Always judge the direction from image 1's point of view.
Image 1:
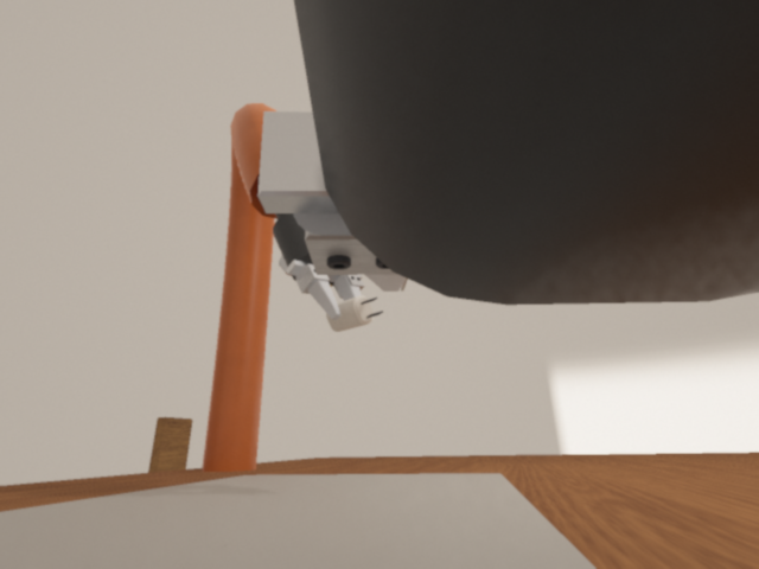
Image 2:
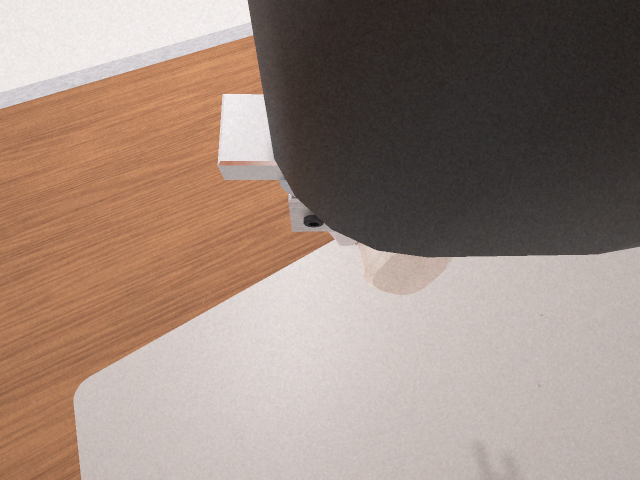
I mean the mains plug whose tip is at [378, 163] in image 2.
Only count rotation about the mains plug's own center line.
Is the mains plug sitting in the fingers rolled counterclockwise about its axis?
Yes

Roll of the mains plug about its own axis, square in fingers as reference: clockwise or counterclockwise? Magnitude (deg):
26° counterclockwise
